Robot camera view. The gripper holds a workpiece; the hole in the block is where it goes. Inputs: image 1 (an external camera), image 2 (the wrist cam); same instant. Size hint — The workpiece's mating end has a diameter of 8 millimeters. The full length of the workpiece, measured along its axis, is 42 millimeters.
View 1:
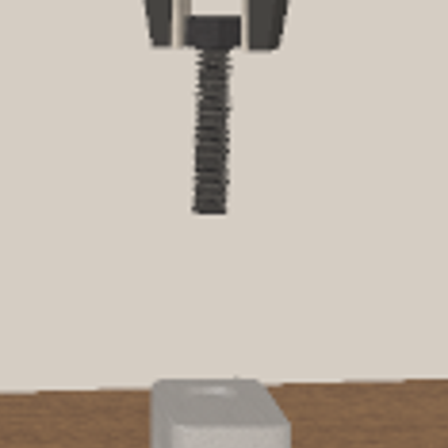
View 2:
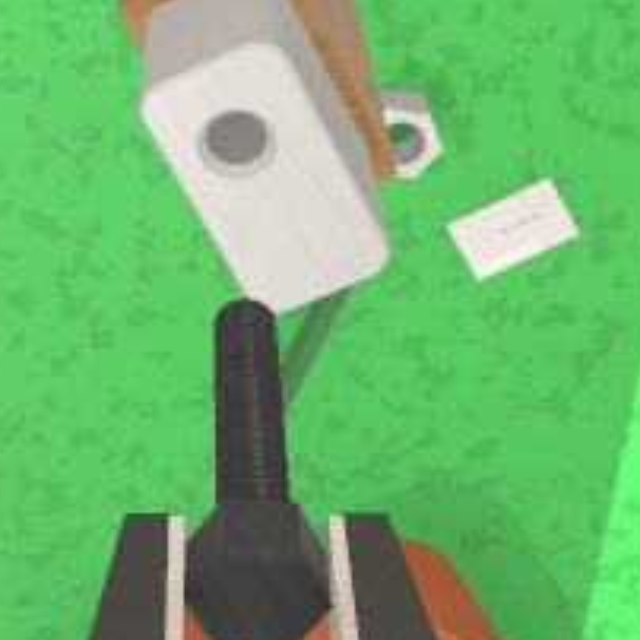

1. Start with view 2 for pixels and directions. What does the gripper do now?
Swing the workpiece's tail end 3 deg farther from the camera, pivoting on its leading end. Move the workpiece 0.8 mm closer to the camera. Then guide it straight in.
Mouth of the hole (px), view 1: x=208, y=392
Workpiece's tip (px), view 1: x=209, y=212
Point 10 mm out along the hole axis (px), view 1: x=209, y=346
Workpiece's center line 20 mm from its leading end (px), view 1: x=212, y=118
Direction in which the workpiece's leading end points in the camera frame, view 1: [-0.01, 0.99, 0.12]
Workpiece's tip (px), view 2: x=245, y=324
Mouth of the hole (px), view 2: x=237, y=144
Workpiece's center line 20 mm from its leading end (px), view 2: x=250, y=441
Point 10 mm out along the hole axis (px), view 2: x=238, y=182
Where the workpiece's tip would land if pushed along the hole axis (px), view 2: x=237, y=148
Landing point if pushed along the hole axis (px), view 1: x=207, y=393
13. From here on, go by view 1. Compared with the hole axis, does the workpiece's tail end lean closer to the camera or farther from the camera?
Farther
